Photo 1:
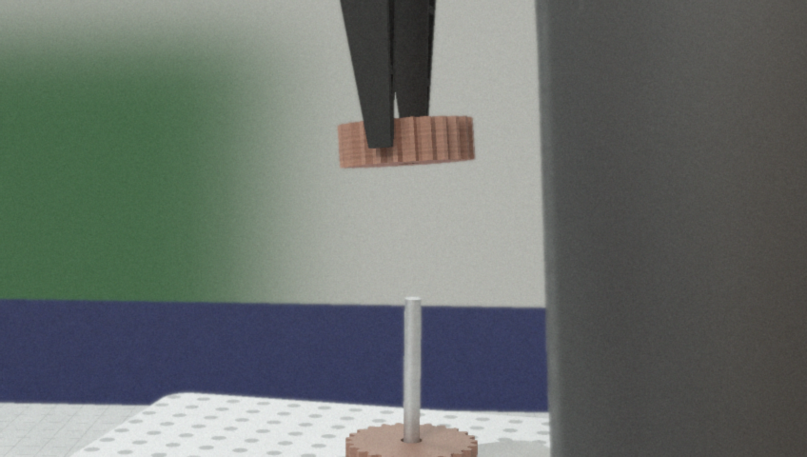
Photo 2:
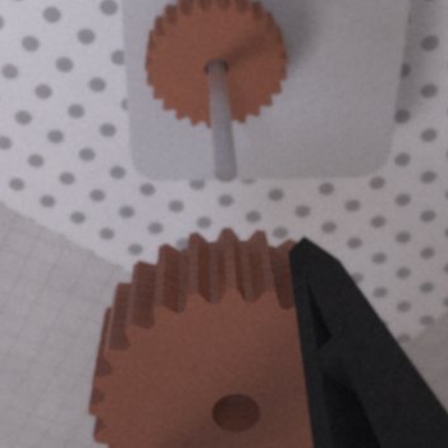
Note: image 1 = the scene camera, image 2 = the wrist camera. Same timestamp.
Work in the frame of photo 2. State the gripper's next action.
Tilt the held item's back end 8 degrees farther from the camera, pivoting on its leading end. Move the held item 2 mm right and 2 mm farther from the camera. Then guide it straight on.

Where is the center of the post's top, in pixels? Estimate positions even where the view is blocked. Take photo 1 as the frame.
[413, 298]

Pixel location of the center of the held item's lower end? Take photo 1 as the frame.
[407, 163]

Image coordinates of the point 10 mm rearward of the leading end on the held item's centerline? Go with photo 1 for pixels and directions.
[405, 134]

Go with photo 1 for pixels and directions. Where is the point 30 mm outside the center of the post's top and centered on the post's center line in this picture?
[414, 212]

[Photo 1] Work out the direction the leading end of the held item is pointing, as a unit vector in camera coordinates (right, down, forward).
[0.06, 1.00, 0.01]

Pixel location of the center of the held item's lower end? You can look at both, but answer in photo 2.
[230, 340]

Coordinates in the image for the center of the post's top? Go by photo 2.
[226, 173]

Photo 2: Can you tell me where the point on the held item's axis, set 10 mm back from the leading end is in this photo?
[234, 388]

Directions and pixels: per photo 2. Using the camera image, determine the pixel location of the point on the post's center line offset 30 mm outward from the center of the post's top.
[234, 270]

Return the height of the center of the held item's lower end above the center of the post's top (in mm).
47

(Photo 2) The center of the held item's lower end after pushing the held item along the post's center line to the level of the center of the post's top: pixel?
[218, 168]

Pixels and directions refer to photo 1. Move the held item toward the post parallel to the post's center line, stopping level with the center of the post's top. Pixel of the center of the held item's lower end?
[406, 298]

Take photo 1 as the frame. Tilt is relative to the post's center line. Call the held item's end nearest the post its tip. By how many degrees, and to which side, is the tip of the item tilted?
4° to the right

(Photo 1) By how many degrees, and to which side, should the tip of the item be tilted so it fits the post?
4° to the left

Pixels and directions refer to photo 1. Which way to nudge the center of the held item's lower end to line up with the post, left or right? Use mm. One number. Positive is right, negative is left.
2

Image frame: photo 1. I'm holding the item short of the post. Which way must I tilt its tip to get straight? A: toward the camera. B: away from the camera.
B

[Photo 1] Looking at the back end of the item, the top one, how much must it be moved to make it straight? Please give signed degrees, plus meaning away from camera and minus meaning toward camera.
-7°
